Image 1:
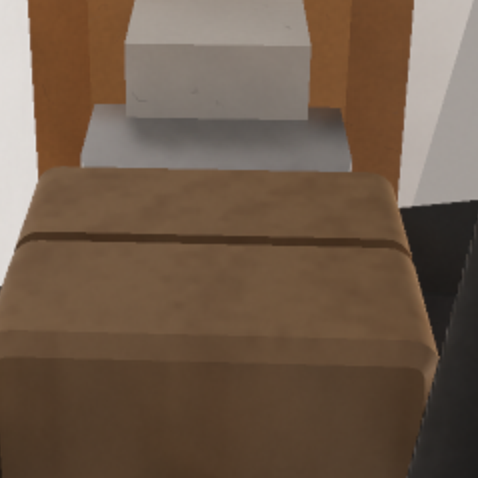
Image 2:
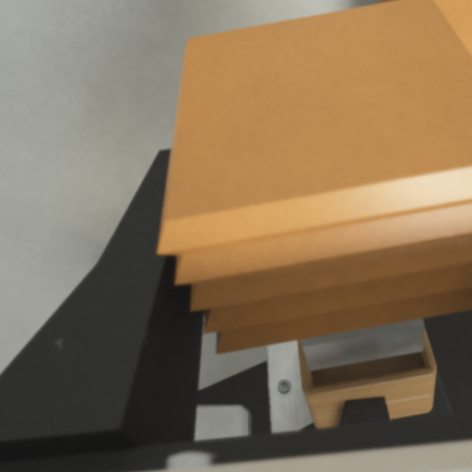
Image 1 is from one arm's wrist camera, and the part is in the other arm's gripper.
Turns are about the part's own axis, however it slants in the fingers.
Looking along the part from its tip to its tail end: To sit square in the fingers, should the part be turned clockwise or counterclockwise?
counterclockwise
